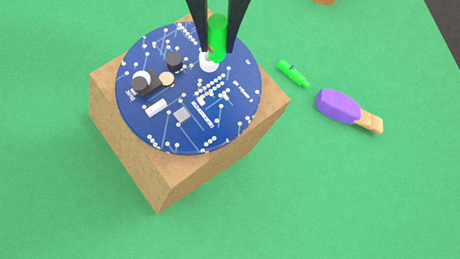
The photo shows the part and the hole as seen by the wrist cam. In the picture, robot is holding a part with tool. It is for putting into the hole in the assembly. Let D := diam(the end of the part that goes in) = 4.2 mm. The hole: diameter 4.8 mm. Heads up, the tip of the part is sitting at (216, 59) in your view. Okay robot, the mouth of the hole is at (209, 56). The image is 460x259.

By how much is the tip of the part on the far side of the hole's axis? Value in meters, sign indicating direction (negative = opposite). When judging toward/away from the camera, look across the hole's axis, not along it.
-0.0024

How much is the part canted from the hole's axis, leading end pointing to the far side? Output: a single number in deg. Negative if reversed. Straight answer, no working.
4

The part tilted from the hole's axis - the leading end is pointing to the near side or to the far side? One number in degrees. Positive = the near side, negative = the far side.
-4

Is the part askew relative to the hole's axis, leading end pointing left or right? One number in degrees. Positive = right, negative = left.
0

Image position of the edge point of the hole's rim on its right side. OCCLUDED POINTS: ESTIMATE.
(214, 56)

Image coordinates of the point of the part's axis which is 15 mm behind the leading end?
(217, 41)

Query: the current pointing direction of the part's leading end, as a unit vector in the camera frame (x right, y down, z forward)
[-0.03, 0.26, 0.96]

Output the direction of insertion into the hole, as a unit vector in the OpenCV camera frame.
[-0.03, 0.33, 0.94]

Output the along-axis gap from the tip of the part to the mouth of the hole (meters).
0.0018

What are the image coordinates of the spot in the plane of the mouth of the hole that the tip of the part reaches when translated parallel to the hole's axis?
(216, 61)

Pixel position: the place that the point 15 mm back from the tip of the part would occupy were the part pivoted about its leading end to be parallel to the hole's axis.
(216, 39)

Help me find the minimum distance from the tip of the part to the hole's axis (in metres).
0.0041
